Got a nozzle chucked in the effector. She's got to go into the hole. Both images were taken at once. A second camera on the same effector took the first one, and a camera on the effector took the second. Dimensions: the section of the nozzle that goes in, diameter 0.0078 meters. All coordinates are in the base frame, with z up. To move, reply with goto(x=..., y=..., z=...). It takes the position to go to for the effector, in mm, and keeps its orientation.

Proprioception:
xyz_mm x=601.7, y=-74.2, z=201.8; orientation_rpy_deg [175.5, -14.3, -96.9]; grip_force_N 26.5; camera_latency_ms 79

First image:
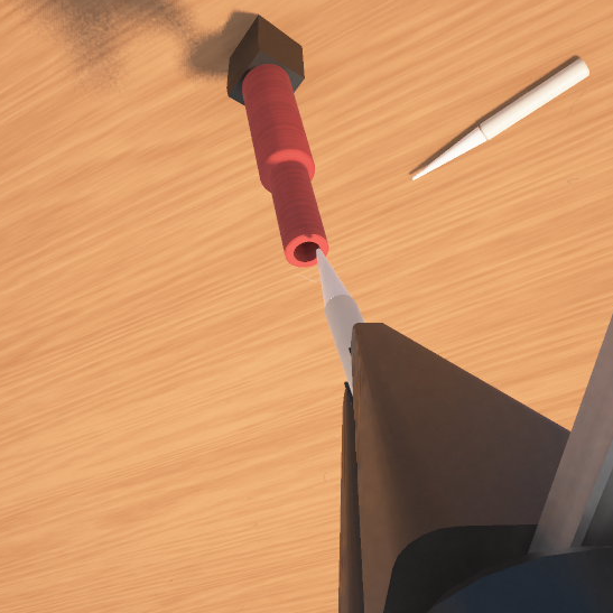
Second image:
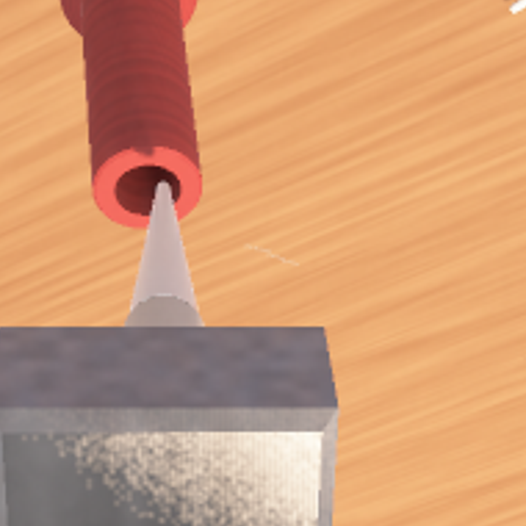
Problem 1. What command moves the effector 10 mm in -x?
goto(x=591.7, y=-74.2, z=201.8)
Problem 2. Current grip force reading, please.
26.5 N
